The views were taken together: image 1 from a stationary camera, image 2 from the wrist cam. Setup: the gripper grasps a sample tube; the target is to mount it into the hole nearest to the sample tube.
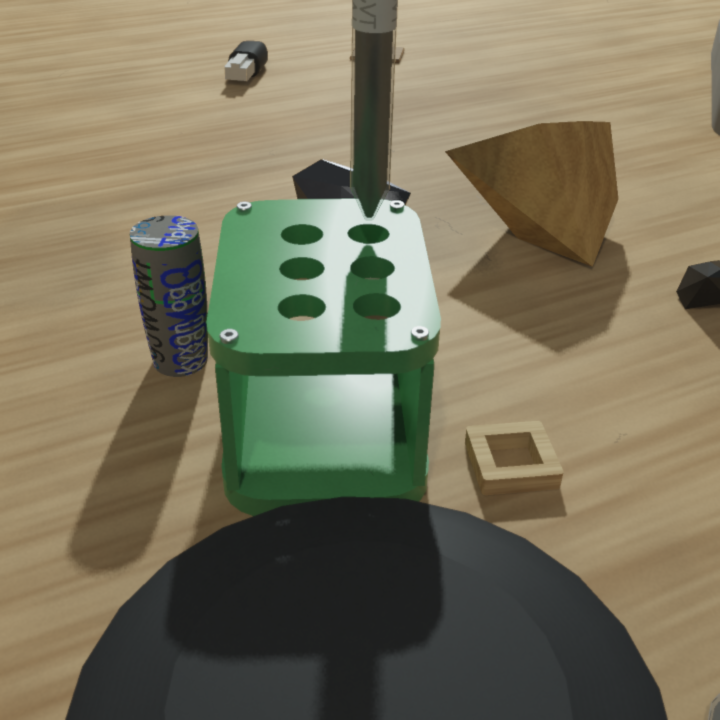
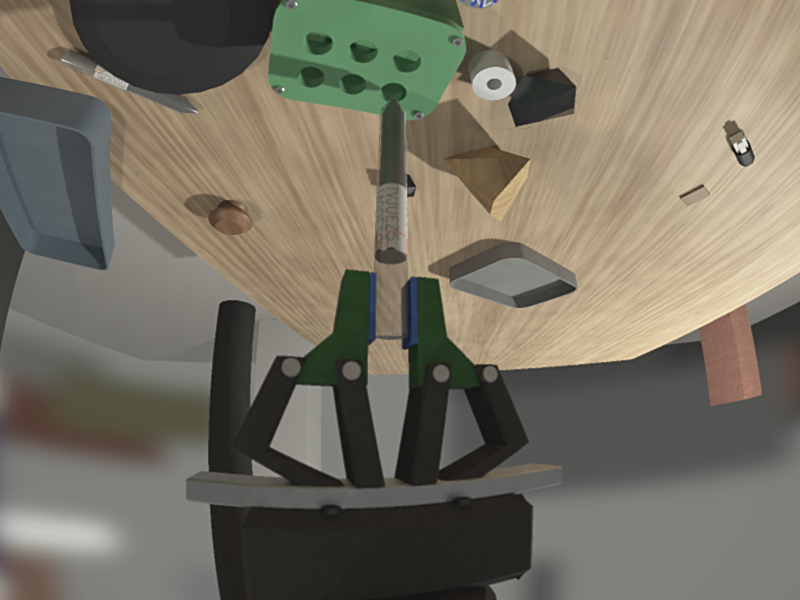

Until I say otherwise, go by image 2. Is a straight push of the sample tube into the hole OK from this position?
Yes. It's lined up and straight, so push it straight in.

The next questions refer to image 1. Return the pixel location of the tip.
(369, 218)

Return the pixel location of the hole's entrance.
(368, 233)

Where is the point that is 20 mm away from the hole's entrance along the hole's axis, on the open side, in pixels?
(370, 161)

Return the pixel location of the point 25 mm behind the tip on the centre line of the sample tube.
(371, 126)

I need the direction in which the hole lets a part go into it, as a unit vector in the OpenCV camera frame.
[-0.02, 0.80, 0.60]

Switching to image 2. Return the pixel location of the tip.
(393, 99)

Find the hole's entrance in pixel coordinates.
(393, 92)

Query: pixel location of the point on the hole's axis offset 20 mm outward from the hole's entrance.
(393, 124)

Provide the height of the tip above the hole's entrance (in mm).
4.2

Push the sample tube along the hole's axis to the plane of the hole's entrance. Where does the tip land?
(393, 93)

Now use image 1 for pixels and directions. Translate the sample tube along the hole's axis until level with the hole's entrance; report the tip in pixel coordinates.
(368, 233)
